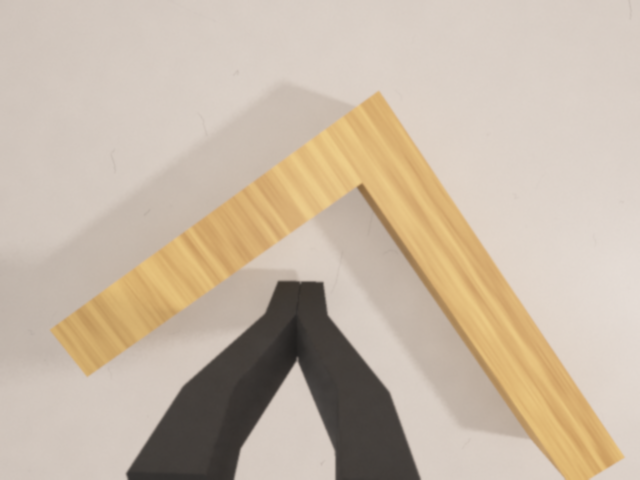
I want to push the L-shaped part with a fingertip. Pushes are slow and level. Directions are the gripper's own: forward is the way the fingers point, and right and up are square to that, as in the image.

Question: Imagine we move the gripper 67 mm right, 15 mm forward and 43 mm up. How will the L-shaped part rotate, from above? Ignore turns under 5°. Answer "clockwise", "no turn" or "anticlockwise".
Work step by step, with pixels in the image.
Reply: The push goes from (300, 303) to (458, 203).
In the image, it goes mostly right.
The center of mass is at (356, 273).
The push's line passes through the center of mass.
Pushing right, through the center of mass, slides it with almost no turn.
Answer: no turn
